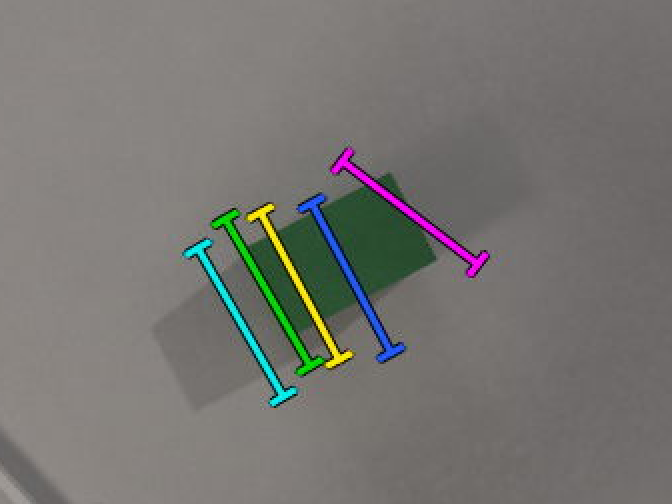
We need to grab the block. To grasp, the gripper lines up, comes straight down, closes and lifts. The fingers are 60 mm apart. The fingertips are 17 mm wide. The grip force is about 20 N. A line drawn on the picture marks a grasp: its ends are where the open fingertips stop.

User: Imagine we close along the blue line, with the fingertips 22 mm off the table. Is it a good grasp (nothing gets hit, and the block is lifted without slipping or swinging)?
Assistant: Yes.
